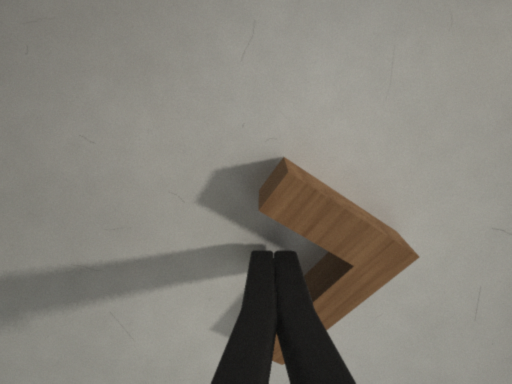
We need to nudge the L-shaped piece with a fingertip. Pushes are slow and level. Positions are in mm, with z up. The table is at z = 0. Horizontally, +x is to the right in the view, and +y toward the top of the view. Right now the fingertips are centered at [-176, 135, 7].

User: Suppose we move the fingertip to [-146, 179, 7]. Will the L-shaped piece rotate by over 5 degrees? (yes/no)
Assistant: yes
